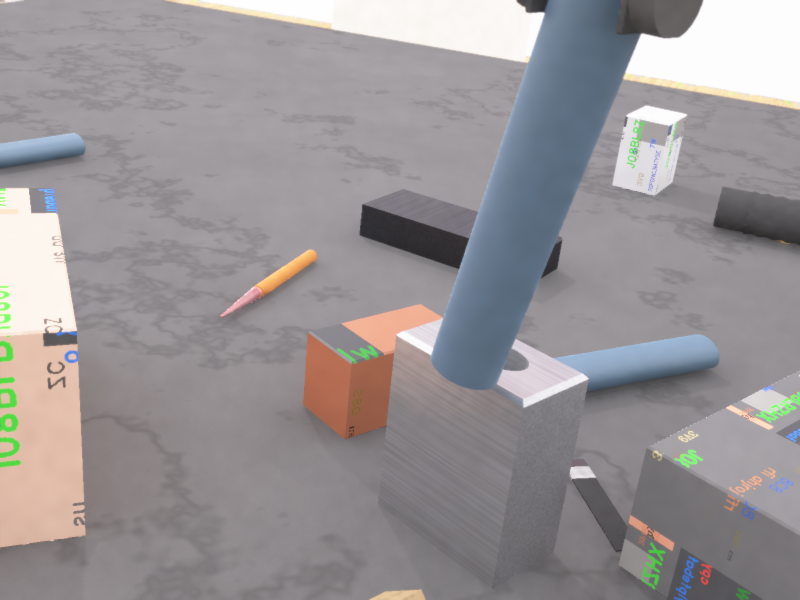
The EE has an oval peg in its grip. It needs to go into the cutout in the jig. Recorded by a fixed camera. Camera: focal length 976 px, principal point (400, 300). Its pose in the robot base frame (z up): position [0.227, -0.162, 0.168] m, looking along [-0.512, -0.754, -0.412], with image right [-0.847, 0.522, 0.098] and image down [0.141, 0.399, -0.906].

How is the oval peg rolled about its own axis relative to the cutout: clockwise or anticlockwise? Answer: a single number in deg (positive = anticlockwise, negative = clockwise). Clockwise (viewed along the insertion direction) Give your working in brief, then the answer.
Across its tip, its midline runs from (432, 352) to (496, 382)
Matched to the cutout, that would run from (441, 344) to (488, 391)
So it's rolled about 26° anticlockwise
Final answer: 26

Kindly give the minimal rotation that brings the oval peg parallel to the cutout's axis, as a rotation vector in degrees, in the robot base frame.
[20, -5, 0]

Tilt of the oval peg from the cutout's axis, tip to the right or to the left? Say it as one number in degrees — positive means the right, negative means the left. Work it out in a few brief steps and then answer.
Tip at (464, 367)
50 mm back along its center line: (524, 204)
If it were straight, that would be at (493, 163)
The difference has a component of 37.3 px to the right
At about 4.83 px/mm, that's 37.3 / 4.83 = 7.7 mm
Its tail end leans asin(7.7 / 50) = 9° that way, so its tip points to the left
Final answer: -9

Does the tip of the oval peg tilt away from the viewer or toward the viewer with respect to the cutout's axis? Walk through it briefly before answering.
If it were straight, the oval peg would be seen about 62° from end-on
It's seen about 44° from end-on
Its tail end leans 62 - 44 = 18° toward the viewer, so its tip points away from the viewer
Final answer: away

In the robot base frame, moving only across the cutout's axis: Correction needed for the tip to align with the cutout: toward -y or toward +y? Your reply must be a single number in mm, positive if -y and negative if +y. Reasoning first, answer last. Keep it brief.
Move to the right ≈ 7.9 mm, along [-0.77, 0.64, 0.00]
Move away from the viewer ≈ 17.7 mm, along [-0.64, -0.77, 0.00]
y: 7.9 × 0.64 + 17.7 × -0.77 = -8.6 mm
Final answer: 8.6

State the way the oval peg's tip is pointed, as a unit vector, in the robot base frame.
[-0.08, -0.34, -0.94]

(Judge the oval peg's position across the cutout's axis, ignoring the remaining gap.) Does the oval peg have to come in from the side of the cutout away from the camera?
No

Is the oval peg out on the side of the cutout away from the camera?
No

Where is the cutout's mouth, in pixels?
(498, 355)

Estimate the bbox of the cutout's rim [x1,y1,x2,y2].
[469, 341, 529, 371]

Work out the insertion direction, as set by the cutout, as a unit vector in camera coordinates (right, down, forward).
[-0.10, 0.91, 0.41]

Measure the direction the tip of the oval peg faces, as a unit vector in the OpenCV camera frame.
[-0.20, 0.70, 0.68]

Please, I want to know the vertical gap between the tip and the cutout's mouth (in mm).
4.4 mm

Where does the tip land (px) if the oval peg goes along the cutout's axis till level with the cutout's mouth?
(462, 383)
